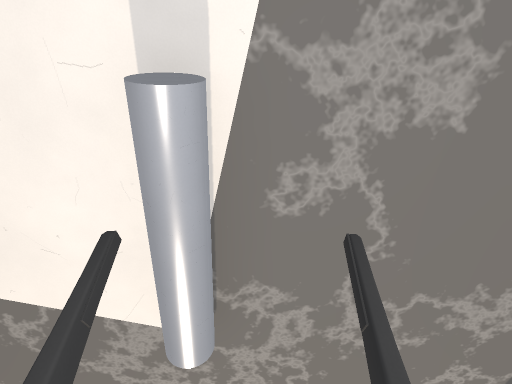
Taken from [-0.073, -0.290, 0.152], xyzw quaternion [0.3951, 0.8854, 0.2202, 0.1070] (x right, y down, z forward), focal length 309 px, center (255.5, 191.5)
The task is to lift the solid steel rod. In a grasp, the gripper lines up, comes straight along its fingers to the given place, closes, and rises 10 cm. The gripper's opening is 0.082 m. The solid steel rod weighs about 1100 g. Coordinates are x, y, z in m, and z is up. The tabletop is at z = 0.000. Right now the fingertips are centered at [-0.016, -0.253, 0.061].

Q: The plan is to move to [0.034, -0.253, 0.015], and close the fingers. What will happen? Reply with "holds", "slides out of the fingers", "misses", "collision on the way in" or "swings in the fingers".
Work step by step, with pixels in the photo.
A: Open fingertips: [106, 240] and [254, 242]
Their height above the table: 0.015 m
Way in: clear.
The fingers overlap it by 0.020 m from their tips.
Width at the pads: 0.032 m
Once gripped, the pads press on it head-on.
Weight: about 1100 g
Center of mass: [181, 243]
The pads can hold that.
Answer: holds

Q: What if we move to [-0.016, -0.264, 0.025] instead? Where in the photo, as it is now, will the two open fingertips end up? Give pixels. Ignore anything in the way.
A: [130, 174] and [310, 176]

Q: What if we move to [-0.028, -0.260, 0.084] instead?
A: [84, 244] and [381, 248]

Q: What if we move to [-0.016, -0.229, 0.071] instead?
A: [165, 287] and [394, 290]

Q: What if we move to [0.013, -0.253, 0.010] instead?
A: [130, 210] and [281, 212]
